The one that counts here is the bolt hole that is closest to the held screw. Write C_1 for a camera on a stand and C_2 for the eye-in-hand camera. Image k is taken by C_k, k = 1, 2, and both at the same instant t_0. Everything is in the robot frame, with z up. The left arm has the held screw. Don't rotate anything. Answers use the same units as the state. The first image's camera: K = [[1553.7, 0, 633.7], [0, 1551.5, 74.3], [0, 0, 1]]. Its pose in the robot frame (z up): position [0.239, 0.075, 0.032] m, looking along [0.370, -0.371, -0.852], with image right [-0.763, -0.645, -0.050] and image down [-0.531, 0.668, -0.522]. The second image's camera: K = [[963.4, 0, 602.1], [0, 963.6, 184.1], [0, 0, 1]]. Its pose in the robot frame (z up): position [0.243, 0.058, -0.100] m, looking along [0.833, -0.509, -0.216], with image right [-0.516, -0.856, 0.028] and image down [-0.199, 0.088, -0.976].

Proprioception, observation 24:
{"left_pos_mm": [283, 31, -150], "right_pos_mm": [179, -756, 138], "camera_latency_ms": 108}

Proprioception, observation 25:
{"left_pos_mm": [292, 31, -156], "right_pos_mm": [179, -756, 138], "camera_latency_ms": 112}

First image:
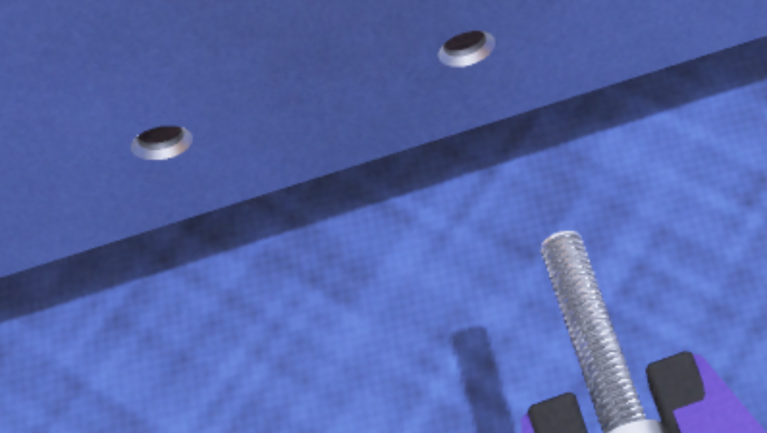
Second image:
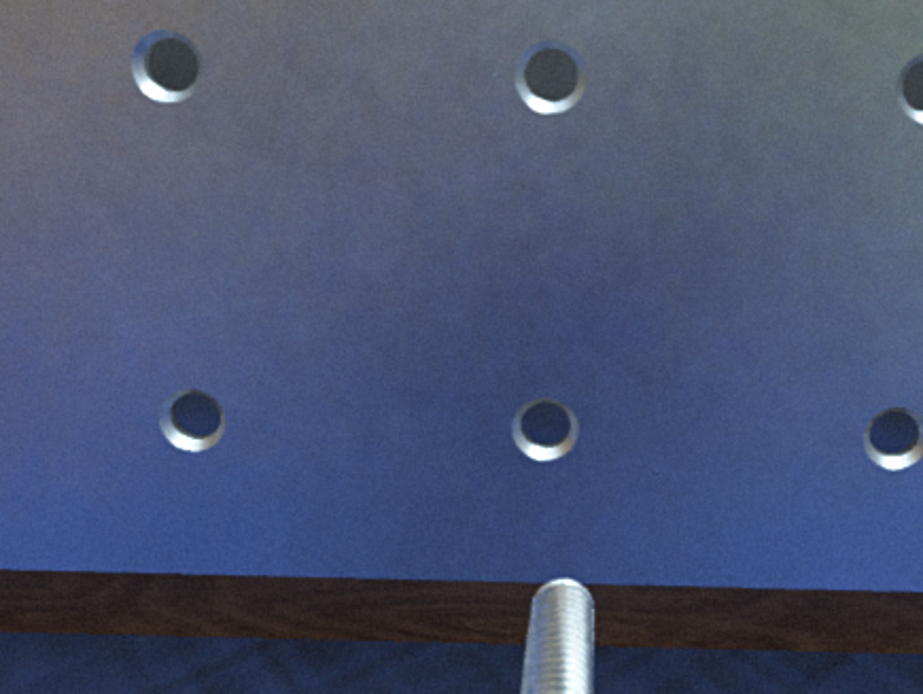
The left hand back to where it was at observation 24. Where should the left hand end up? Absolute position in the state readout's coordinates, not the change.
[283, 31, -150]

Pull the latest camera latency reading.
112 ms

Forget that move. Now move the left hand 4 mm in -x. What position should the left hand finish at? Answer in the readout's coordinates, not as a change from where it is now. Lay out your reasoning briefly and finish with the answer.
Now at [292, 31, -156]
Move by [-4, 0, 0]
x: 292 - 4 = 288
y: 31 + 0 = 31
z: -156 + 0 = -156
So: [288, 31, -156]

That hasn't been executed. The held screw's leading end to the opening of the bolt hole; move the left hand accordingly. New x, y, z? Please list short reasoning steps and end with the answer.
Now at [292, 31, -156]
Move by [31, -14, 1]
x: 292 + 31 = 323
y: 31 - 14 = 17
z: -156 + 1 = -155
So: [323, 17, -155]
